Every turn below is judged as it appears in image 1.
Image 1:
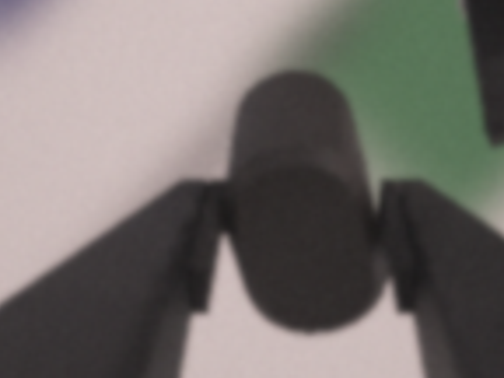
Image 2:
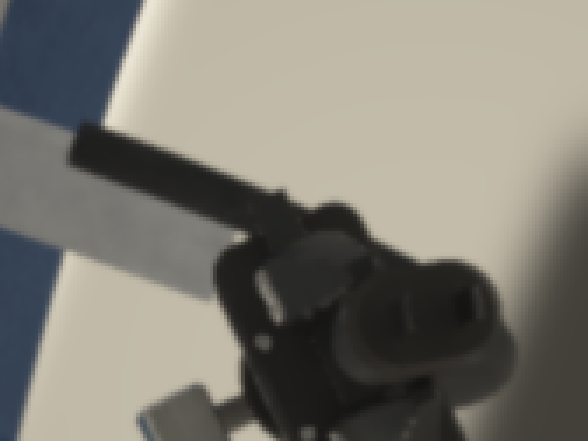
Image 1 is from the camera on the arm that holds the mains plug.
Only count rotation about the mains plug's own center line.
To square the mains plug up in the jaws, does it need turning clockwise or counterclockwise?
Clockwise
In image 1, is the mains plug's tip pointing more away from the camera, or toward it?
Away
